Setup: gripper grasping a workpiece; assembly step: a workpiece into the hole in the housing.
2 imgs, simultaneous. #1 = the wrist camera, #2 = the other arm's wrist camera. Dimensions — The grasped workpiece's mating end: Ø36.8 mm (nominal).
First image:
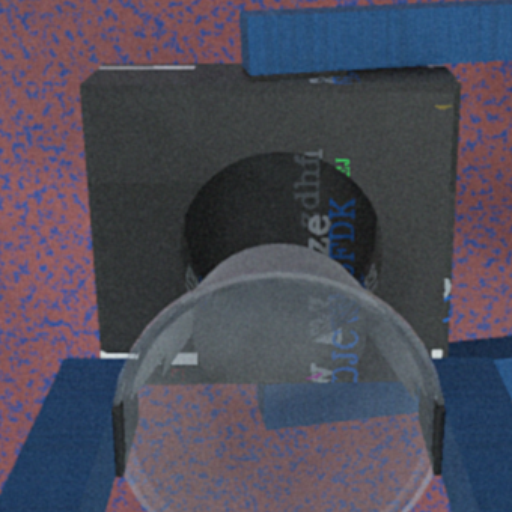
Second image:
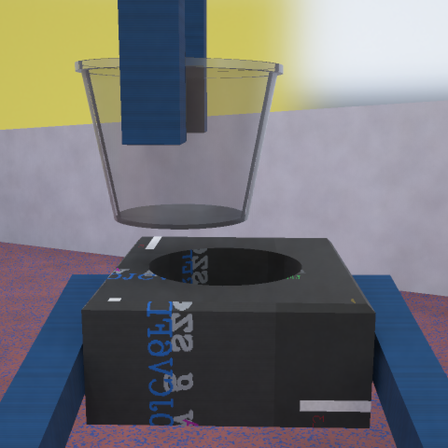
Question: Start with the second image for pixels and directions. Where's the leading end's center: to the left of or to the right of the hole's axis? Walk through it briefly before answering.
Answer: Leading end at [181, 216], hole at [225, 264]
Gap along the axis ≈ 13.3 mm
Pushed straight in, it lands at [182, 263]
Its miss has a component of 43.1 px to the left
Scale that way ≈ 3.58 px/mm
Offset = 43.1 / 3.58 = 12.0 mm
Answer: Left

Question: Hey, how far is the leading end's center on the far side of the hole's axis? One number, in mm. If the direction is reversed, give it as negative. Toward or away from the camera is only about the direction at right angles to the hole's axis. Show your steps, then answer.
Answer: The second image: leading end at [181, 216], hole at [225, 264]
The first image: leading end at [279, 330], hole at [281, 252]
Let g be the gap along the axis, d the offset away from the second image's camera, and s the offset to the right in the second image
s ≈ -12.1 mm
In the second image it looks 13.1 mm out along the axis: 0.97 g + 0.24 d + 0.01 s = 13.1
In the first image it looks -0.3 mm across the axis (right is positive): -1.0 d - 0.08 s = -0.3
Solving: g = 13.3 mm, d = 1.3 mm
Answer: 1.3

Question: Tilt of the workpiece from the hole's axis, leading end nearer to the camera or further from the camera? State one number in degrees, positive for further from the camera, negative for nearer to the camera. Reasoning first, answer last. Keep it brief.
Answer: If it were straight, the workpiece would be seen about 80° from end-on
It's seen about 80° from end-on
Its tail end leans 80 - 80 = 0°
Answer: 0
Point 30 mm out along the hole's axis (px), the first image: [281, 305]
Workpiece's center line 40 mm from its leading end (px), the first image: [279, 427]
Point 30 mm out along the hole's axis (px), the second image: [225, 156]
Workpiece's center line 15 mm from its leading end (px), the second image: [181, 162]
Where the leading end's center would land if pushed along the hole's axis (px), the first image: [279, 306]
